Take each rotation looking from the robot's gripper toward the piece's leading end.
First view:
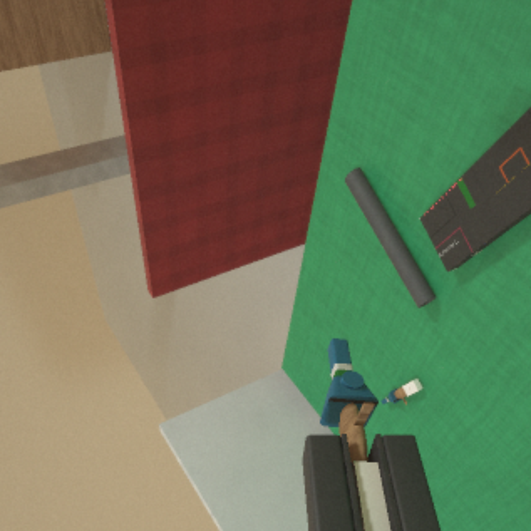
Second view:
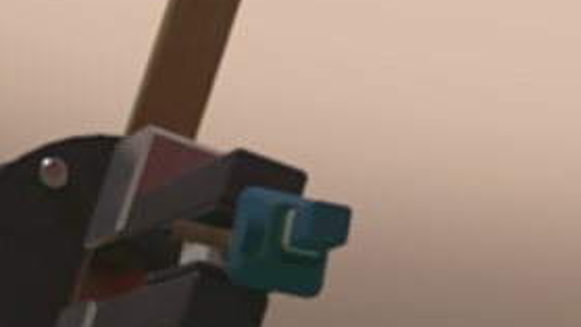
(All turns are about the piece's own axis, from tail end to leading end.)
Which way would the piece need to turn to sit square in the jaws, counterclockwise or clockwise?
Counterclockwise
